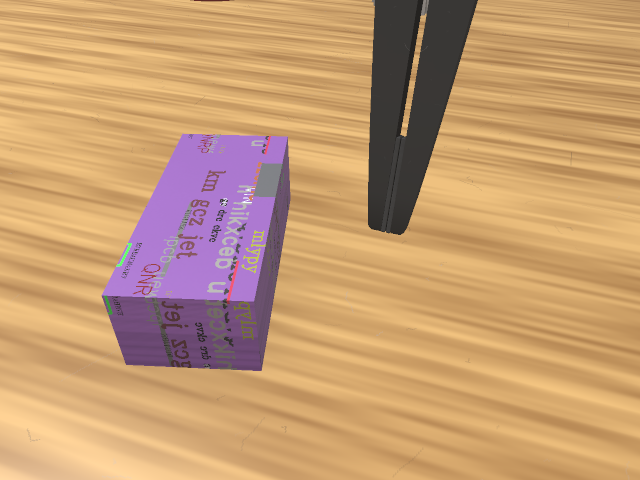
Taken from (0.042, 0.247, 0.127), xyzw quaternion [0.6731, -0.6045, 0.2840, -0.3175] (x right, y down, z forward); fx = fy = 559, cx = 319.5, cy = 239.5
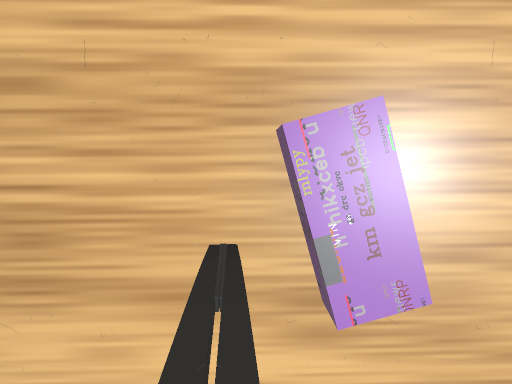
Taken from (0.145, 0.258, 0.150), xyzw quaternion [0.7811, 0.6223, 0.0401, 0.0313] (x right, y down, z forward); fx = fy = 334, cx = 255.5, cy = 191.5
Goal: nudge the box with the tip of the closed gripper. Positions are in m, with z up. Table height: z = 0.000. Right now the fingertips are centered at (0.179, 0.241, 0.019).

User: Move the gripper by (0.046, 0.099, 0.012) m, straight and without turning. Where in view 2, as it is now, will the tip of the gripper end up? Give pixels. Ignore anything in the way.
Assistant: (502, 313)

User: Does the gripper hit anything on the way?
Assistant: Yes
